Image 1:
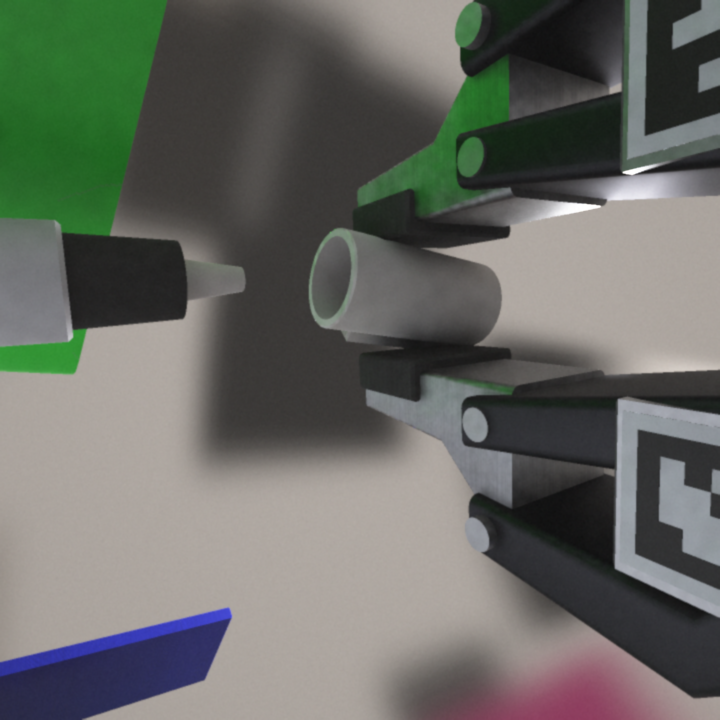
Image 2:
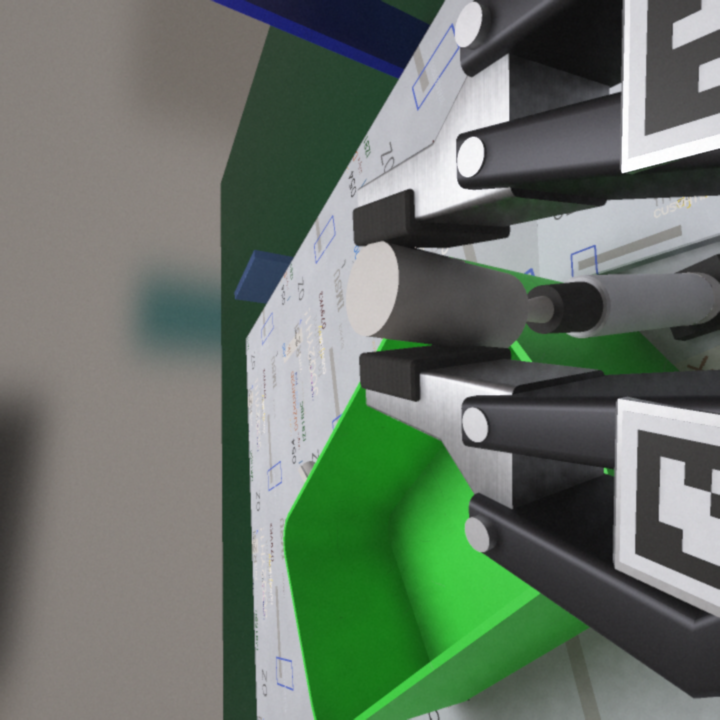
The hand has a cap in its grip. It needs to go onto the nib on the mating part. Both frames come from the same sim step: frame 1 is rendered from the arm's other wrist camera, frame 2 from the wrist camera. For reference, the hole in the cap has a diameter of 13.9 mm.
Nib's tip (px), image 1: [241, 279]
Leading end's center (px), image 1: [330, 278]
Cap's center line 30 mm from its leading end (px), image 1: [463, 303]
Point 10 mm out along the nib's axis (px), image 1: [297, 278]
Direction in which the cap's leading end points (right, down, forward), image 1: [-0.85, -0.09, -0.52]
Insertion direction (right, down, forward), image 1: [-0.85, 0.10, -0.51]
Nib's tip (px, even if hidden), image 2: [514, 311]
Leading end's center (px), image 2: [496, 312]
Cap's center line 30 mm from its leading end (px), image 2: [378, 290]
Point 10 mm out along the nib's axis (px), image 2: [484, 313]
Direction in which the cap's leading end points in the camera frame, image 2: [0.85, 0.09, 0.53]
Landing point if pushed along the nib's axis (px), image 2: [537, 309]
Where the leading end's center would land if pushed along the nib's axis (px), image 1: [254, 279]
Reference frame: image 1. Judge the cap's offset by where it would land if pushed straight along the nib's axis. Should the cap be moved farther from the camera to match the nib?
Yes
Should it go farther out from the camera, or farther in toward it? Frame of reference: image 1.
Farther out from the camera, 6 mm.
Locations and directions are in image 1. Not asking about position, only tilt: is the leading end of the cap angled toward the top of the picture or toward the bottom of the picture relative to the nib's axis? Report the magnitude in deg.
Up, 10°
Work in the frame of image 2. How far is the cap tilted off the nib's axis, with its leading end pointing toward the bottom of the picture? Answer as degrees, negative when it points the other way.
10
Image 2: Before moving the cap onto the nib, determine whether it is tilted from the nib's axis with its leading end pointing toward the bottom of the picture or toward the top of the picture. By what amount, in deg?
Down, 10°
